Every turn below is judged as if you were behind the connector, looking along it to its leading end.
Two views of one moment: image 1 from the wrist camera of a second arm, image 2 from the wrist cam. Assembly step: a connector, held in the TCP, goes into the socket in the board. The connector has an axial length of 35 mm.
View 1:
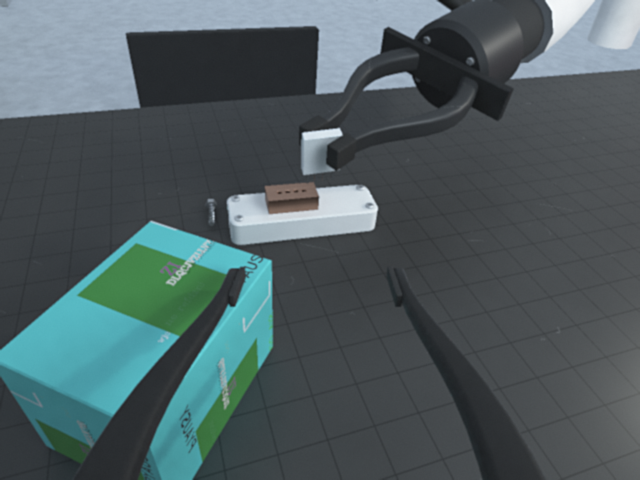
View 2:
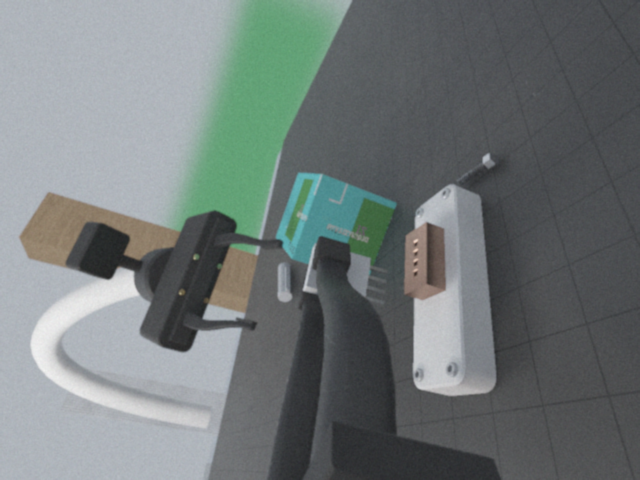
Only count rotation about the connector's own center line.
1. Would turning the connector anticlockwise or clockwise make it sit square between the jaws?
anticlockwise

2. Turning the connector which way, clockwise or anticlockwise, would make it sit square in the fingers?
anticlockwise

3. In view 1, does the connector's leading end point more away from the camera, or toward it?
away
